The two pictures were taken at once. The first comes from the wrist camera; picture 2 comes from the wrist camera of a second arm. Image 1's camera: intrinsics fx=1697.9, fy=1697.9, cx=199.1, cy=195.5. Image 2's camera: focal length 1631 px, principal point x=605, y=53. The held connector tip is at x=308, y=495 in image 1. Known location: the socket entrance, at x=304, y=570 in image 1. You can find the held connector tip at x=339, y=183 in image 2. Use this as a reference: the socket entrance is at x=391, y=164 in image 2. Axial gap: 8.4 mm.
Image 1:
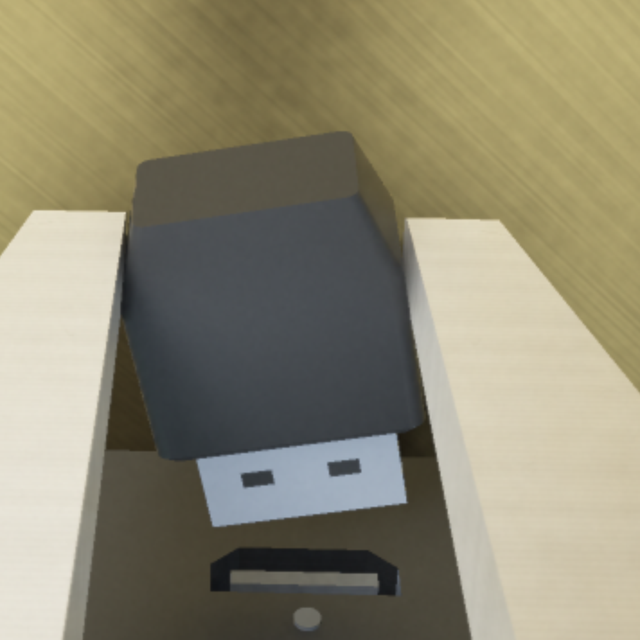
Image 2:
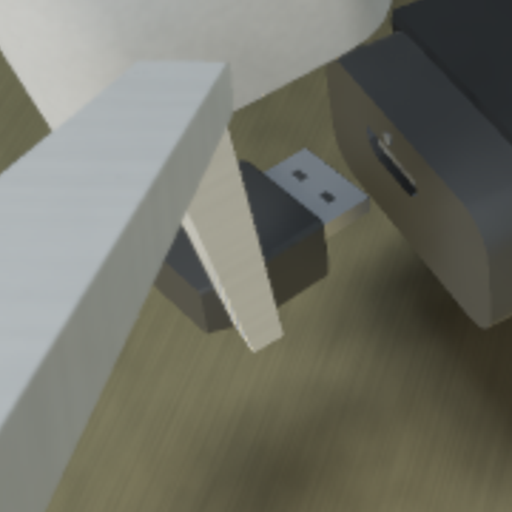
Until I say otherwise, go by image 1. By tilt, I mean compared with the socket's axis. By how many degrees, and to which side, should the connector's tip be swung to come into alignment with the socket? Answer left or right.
11.2 degrees, left
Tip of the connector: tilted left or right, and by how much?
Right by 11.2°
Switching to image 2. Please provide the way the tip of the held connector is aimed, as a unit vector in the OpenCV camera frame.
[0.69, -0.44, 0.57]
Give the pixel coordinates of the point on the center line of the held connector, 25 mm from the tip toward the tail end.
x=189, y=275
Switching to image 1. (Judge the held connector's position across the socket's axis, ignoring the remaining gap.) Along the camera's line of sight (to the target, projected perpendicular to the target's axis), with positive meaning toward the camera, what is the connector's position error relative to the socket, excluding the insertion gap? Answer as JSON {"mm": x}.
{"mm": 1}
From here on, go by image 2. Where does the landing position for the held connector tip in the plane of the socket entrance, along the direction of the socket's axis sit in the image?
x=391, y=160
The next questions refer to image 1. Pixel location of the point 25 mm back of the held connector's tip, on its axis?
x=251, y=212
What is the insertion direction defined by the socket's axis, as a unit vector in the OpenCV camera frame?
[-0.01, 0.85, 0.52]
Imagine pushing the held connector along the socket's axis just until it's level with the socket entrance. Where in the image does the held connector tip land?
x=303, y=580
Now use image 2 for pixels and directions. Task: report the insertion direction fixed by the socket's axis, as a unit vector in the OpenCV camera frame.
[0.82, -0.36, 0.44]
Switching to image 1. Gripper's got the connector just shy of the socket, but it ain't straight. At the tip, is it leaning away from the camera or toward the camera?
Away
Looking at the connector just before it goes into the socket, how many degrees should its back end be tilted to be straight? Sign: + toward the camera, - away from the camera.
-2.1°
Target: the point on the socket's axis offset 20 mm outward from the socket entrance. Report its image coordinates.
x=318, y=359
